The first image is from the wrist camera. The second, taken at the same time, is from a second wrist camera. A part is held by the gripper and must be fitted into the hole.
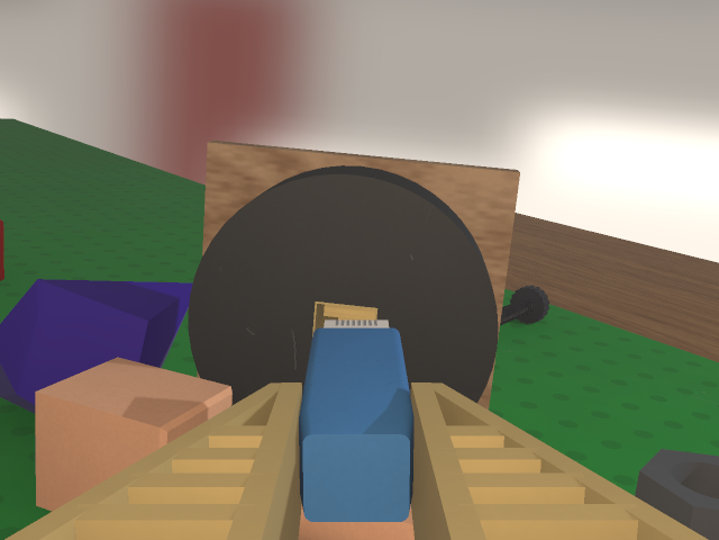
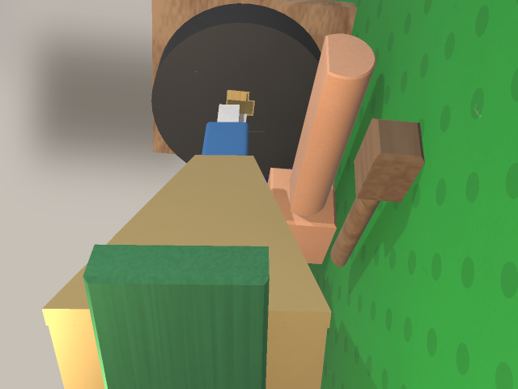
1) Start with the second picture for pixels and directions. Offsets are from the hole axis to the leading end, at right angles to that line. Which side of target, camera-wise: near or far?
Near.
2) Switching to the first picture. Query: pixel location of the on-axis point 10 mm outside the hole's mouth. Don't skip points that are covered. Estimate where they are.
(339, 338)
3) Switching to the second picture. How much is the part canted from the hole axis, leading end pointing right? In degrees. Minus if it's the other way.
0
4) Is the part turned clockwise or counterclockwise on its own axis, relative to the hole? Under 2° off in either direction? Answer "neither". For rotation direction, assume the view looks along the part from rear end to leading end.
counterclockwise
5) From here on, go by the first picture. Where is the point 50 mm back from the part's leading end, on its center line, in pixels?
(356, 457)
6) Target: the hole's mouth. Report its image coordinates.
(344, 323)
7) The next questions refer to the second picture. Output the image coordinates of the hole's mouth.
(236, 106)
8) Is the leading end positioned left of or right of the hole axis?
left
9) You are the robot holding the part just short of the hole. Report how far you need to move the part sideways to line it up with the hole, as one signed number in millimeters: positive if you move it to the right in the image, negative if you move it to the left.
+2.2 mm
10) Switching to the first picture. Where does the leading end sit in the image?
(356, 336)
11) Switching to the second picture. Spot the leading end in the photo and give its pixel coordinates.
(229, 120)
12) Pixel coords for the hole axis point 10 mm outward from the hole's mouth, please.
(236, 121)
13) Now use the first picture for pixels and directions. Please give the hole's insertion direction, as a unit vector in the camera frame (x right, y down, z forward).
[0.09, -0.23, 0.97]
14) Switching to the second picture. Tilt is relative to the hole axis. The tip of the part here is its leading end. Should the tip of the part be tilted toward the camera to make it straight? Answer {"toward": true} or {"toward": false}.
{"toward": true}
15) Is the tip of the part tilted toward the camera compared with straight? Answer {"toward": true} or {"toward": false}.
{"toward": false}
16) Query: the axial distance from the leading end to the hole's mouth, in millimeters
15.1 mm
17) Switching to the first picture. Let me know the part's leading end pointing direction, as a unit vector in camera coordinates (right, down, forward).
[0.00, -0.23, 0.97]
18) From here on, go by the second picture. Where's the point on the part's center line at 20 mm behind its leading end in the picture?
(227, 150)
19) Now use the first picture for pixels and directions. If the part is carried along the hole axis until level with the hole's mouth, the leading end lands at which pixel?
(362, 314)
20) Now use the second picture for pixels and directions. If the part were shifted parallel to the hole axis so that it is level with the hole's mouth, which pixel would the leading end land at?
(231, 97)
